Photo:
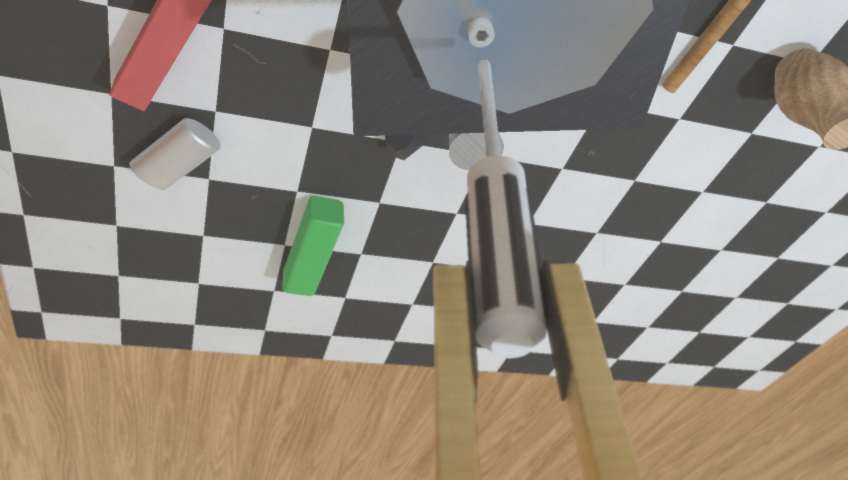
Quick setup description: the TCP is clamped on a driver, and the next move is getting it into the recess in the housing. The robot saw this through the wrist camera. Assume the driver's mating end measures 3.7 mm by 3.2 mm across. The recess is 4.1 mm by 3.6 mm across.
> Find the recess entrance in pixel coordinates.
(481, 36)
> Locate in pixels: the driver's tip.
(484, 64)
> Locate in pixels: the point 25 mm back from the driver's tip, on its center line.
(489, 115)
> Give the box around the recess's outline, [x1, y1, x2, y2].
[475, 31, 488, 41]
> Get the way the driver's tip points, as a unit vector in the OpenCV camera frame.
[0.00, -0.74, 0.67]
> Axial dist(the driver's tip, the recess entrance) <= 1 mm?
No
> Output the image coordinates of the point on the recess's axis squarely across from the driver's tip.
(485, 52)
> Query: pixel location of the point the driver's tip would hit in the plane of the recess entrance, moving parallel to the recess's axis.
(480, 48)
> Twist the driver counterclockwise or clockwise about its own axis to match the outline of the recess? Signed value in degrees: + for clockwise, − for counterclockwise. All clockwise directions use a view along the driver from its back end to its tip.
3
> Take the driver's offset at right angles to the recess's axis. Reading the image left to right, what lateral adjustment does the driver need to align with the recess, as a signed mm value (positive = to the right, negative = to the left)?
+1 mm
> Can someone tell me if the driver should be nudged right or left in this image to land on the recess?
It should be nudged right.
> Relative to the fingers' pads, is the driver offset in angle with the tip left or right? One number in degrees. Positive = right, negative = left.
0
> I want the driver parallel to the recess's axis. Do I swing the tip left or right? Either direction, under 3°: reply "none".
Left
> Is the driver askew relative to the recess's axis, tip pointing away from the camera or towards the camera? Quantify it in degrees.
4° away
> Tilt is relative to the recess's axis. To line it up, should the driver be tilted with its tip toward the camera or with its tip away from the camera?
Tilt it 4° with its tip toward the camera.
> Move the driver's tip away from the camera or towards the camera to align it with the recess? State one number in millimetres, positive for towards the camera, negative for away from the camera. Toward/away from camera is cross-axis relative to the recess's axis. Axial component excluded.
4
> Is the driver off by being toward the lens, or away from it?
Away from the lens, 4 mm.
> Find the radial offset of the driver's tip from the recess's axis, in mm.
4
